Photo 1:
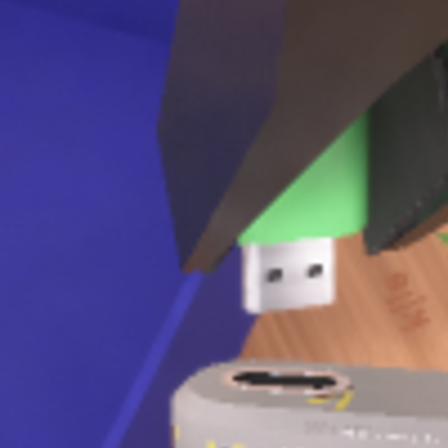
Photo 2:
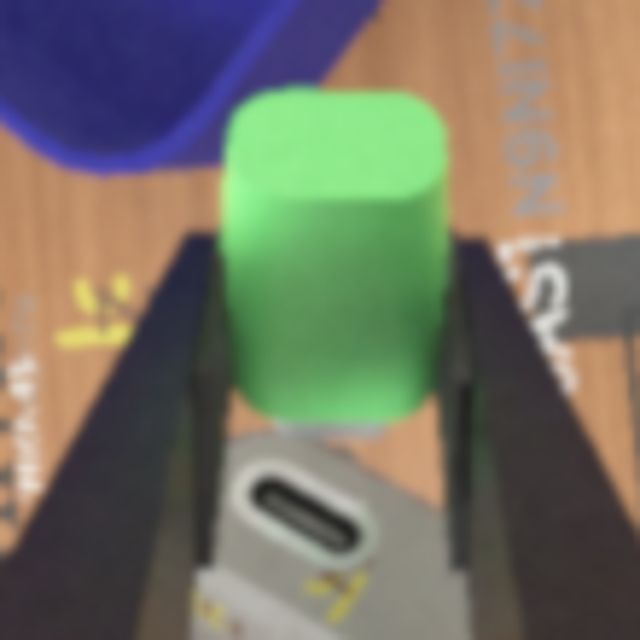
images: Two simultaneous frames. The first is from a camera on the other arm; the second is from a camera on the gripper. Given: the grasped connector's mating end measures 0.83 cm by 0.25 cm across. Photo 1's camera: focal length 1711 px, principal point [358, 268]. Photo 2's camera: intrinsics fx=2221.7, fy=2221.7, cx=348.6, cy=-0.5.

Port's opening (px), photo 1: [285, 380]
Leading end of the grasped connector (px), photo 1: [290, 305]
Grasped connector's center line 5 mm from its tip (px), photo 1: [290, 250]
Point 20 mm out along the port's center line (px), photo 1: [281, 150]
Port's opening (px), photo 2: [304, 514]
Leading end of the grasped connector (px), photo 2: [333, 424]
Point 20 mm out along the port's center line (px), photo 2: [305, 356]
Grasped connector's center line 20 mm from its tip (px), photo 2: [335, 262]
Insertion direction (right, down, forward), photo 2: [-0.02, 0.67, 0.74]
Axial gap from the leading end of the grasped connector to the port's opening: 5.3 mm
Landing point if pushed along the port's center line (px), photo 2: [332, 463]
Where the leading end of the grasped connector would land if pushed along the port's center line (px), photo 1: [291, 362]
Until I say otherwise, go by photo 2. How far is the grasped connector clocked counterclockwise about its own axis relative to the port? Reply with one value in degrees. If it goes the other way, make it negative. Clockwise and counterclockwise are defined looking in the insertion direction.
32
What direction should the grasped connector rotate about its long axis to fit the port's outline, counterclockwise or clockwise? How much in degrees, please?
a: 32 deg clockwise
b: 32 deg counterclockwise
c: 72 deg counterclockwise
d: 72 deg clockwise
a
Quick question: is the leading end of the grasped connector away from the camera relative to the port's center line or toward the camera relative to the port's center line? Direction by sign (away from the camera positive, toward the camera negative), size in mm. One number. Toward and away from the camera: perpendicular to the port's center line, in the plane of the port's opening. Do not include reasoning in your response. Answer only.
4.1
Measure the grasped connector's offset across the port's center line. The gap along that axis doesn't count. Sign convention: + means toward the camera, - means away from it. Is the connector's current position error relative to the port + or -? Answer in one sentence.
The error is -.
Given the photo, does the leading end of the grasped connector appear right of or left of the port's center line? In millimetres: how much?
1.9 mm right
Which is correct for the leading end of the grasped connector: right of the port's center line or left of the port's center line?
Right
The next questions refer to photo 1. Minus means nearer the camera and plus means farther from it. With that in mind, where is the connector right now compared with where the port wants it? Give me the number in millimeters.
+4.5 mm
